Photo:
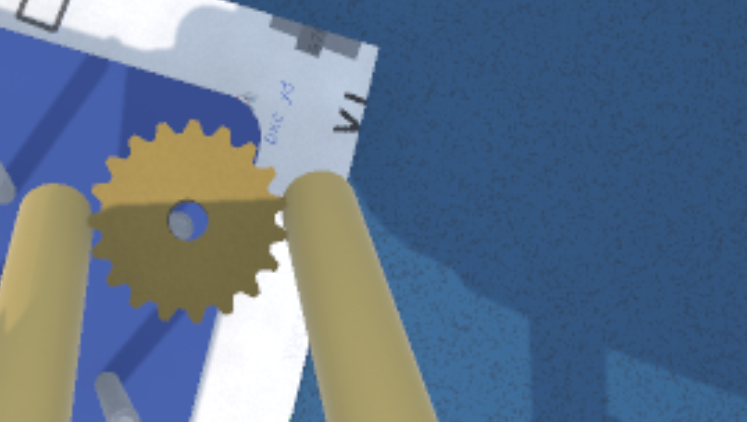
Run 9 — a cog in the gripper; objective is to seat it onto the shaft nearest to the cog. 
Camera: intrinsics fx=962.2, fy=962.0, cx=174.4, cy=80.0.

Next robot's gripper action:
Swing the cog's back end 9 degrees right, pivoting on its leading end. Shift the cog 0.9 mm right and 0.5 mm down in the image. Then guide it straight on.
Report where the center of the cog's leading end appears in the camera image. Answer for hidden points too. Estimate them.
(188,221)
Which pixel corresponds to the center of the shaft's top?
(179,227)
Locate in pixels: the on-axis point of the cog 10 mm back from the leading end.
(187,220)
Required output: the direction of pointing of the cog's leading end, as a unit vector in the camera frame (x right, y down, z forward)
[0.03, 0.17, 0.99]
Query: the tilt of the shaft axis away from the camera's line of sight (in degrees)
8 degrees
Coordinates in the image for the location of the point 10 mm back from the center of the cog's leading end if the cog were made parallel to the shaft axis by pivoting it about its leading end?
(197,219)
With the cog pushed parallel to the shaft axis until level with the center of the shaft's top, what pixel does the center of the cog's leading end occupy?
(174,224)
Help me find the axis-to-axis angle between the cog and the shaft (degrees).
9 degrees
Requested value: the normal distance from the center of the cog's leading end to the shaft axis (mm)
1.0 mm
